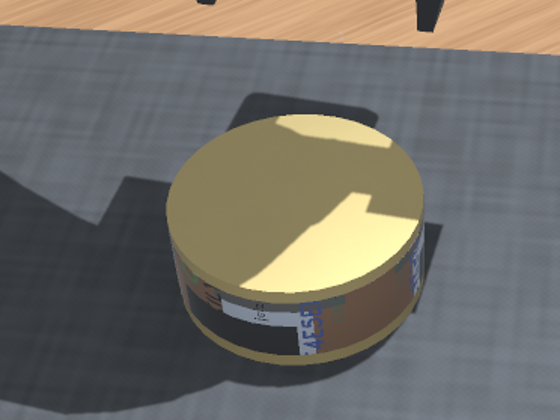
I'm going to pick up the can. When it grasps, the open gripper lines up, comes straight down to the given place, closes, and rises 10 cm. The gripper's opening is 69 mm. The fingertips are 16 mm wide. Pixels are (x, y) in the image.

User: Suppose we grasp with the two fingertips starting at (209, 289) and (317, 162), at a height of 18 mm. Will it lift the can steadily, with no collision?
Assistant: No
